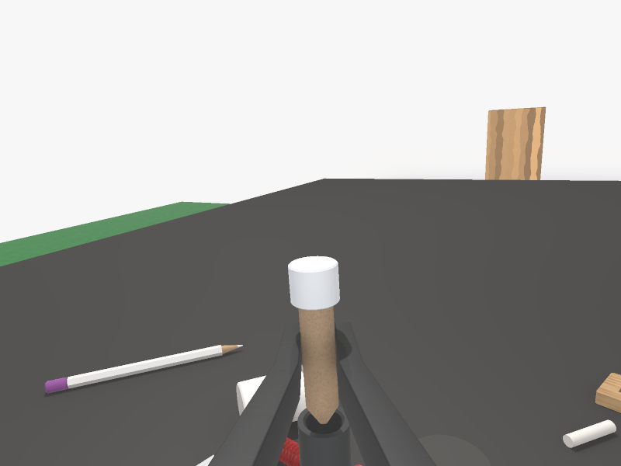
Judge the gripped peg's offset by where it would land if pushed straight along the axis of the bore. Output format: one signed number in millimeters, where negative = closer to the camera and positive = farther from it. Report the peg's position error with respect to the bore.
-4.3
